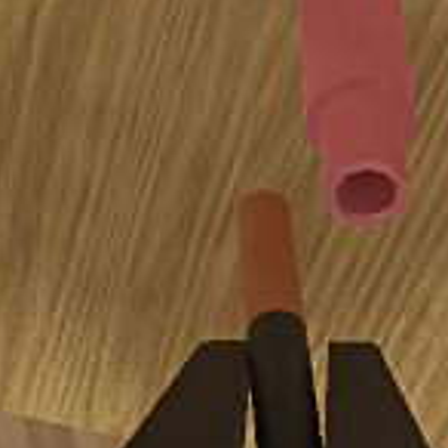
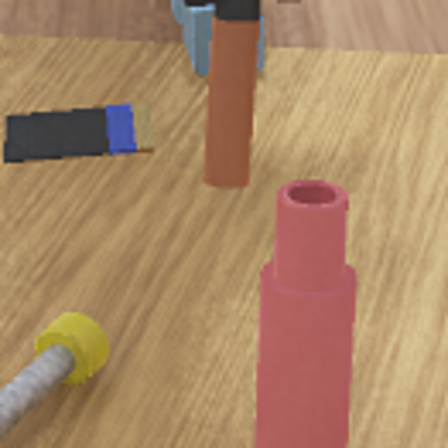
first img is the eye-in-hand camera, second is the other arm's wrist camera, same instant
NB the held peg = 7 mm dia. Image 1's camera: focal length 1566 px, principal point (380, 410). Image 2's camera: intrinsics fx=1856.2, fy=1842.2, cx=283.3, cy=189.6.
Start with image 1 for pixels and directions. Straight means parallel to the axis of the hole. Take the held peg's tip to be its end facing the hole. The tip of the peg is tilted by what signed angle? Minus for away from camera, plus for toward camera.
-9°

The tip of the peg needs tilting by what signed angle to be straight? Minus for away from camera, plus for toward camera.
+9°

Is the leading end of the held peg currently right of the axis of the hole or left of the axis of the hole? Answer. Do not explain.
Left
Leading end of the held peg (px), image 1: (263, 214)
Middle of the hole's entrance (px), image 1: (366, 195)
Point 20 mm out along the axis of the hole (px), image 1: (376, 308)
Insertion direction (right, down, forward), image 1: [-0.06, -0.76, 0.65]
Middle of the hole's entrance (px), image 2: (312, 193)
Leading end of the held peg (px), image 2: (225, 182)
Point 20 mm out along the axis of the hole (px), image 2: (318, 69)
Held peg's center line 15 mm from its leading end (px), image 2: (232, 84)
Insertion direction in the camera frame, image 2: [-0.03, 0.91, 0.42]
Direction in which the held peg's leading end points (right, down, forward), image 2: [-0.07, 0.96, 0.27]
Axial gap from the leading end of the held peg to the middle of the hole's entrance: 2.2 mm
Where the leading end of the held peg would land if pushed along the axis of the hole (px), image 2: (225, 195)
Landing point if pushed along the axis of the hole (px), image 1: (262, 202)
